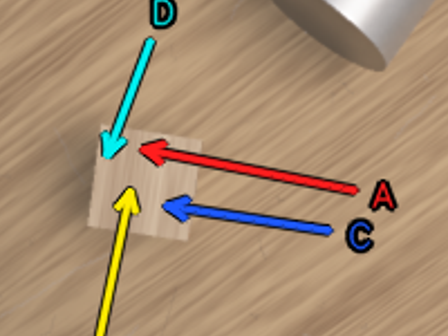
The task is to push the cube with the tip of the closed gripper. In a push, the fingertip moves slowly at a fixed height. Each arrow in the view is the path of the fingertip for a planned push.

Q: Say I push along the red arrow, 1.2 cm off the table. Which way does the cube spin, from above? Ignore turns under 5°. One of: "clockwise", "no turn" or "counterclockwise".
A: counterclockwise
